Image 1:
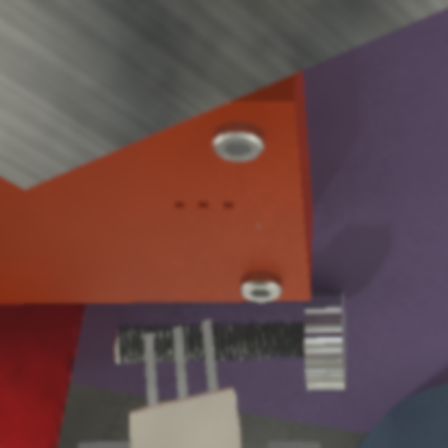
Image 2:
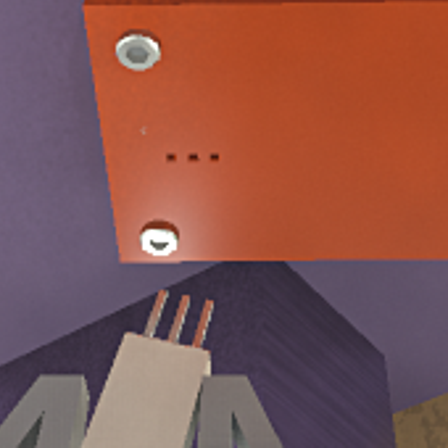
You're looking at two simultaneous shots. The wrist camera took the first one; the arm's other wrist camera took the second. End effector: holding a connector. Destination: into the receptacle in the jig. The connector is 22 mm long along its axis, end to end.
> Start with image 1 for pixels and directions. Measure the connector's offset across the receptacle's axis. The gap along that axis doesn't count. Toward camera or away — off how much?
5 mm toward the camera.

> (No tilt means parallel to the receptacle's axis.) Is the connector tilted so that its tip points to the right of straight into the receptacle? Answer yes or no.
no

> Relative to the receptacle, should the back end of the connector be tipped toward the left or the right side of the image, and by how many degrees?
Toward the left side, 12.6 degrees

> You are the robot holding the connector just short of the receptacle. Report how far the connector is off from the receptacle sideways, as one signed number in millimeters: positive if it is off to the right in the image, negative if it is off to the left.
-1 mm

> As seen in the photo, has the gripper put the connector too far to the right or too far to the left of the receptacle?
It has put it too far to the left.
